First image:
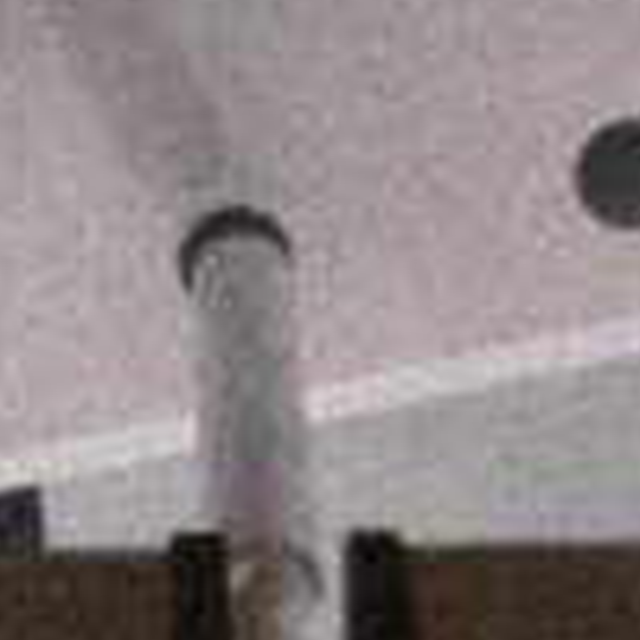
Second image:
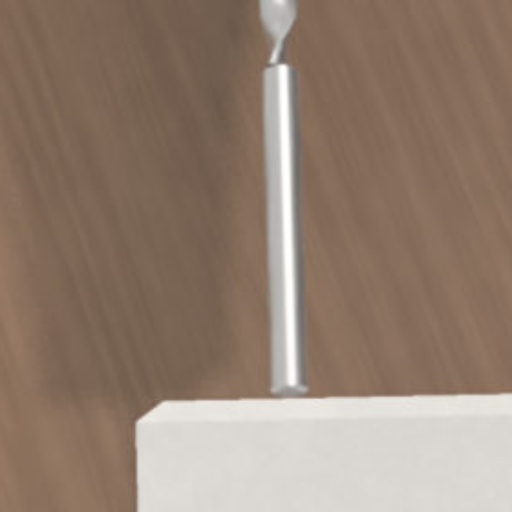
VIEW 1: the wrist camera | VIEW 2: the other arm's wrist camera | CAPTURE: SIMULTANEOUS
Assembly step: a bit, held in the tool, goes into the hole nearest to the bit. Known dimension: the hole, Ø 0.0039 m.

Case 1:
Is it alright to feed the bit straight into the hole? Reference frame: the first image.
Yes. It's lined up and straight, so slide it straight in.
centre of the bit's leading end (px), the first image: [241, 277]
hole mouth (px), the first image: [235, 261]
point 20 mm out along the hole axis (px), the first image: [252, 480]
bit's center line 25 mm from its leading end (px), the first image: [264, 567]
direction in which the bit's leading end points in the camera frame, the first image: [0.00, -0.37, 0.93]
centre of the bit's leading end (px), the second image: [289, 393]
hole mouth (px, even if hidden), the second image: [288, 411]
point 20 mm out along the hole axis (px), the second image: [281, 175]
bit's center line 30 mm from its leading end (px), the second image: [279, 39]
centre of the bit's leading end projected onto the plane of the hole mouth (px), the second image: [290, 411]
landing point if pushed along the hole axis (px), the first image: [239, 263]
